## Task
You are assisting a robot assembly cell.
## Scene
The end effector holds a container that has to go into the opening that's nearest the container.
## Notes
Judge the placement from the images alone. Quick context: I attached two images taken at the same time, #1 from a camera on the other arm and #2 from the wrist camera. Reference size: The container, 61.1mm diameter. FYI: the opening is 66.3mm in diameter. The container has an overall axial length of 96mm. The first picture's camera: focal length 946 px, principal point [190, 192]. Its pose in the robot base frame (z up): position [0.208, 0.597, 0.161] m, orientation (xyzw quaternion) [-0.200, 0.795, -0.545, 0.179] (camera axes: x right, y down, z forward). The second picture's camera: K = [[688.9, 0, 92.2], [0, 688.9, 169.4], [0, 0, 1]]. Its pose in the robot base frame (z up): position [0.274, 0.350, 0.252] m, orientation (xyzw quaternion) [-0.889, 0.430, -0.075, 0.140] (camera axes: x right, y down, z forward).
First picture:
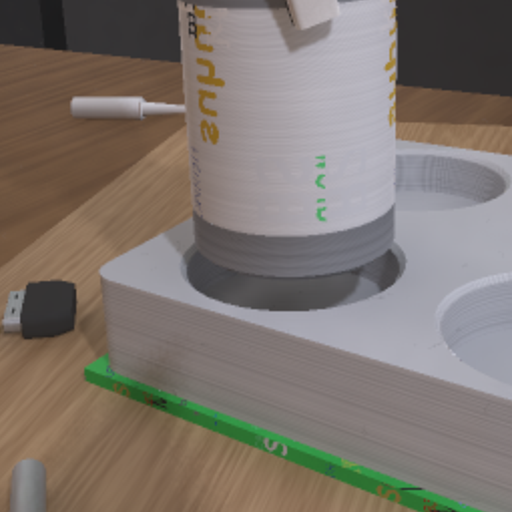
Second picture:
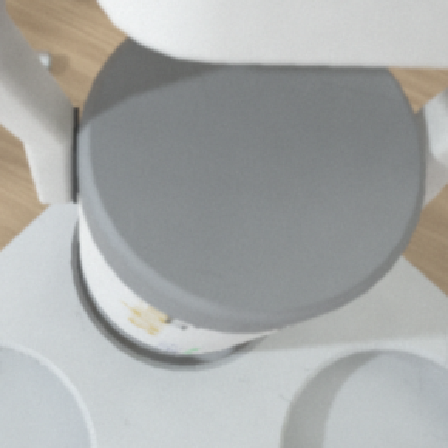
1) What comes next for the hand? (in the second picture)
It's lined up and straight, so slide it straight in.
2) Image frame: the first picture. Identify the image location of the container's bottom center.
[293, 240]
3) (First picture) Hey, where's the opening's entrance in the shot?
[291, 259]
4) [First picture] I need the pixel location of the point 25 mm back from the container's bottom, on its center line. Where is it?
[291, 163]
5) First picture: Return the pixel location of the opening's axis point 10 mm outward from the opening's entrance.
[290, 229]
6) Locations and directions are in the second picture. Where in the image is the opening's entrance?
[182, 255]
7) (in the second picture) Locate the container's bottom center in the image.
[180, 253]
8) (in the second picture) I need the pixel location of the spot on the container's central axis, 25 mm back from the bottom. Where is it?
[192, 234]
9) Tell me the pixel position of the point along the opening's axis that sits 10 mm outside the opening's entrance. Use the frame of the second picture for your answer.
[186, 249]
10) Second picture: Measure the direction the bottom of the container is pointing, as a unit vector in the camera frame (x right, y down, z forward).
[-0.01, 0.31, 0.95]
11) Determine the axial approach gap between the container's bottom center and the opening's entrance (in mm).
7.0
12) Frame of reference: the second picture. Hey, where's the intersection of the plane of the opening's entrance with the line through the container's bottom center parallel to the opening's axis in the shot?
[177, 257]
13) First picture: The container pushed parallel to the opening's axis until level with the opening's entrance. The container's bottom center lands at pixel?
[294, 260]
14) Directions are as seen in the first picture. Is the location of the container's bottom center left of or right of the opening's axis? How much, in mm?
0.8 mm right
